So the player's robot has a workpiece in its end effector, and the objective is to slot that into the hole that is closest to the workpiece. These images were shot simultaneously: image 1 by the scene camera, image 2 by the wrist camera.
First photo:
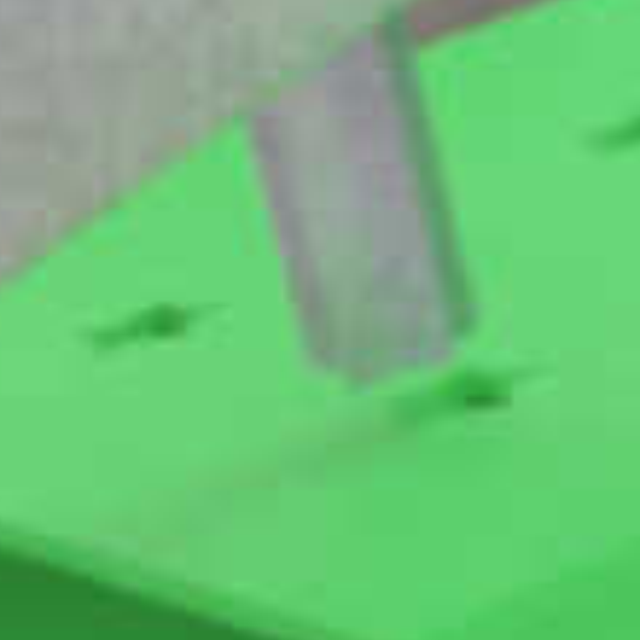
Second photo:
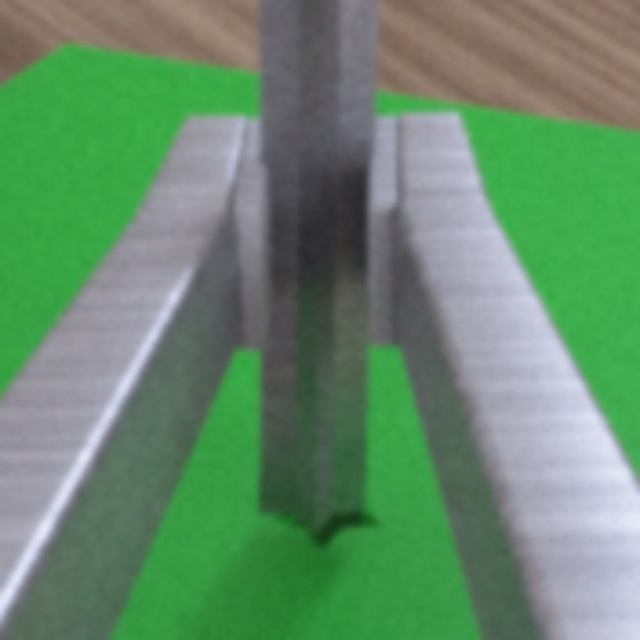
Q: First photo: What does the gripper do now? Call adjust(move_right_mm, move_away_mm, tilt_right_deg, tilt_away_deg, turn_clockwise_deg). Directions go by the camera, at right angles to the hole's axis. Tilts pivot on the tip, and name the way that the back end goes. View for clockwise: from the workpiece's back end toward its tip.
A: adjust(2.6, 1.1, -1, 2, 10)
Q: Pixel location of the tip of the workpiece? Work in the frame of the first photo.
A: (397, 357)
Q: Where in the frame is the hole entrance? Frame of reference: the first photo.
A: (459, 394)
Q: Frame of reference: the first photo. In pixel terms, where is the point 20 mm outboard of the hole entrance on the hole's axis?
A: (361, 31)
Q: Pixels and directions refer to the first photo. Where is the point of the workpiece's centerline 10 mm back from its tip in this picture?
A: (352, 176)
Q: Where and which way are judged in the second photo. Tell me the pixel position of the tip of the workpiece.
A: (311, 499)
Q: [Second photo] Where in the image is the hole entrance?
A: (327, 511)
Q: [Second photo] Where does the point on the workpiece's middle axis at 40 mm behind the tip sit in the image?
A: (317, 87)
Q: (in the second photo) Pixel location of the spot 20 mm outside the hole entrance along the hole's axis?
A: (322, 316)
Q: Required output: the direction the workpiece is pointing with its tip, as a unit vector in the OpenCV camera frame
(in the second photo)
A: [-0.04, 0.95, 0.31]
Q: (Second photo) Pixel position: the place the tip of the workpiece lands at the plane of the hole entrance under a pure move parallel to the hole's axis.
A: (312, 529)
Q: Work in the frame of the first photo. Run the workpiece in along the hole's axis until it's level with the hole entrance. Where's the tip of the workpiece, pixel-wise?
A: (412, 412)
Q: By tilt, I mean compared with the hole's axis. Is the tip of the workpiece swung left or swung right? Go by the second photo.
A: It's swung left.
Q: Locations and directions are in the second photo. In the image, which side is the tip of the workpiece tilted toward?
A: Left
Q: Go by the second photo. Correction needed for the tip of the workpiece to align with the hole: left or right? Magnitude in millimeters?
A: Right, 1.4 mm
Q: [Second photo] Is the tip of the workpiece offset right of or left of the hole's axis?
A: Left
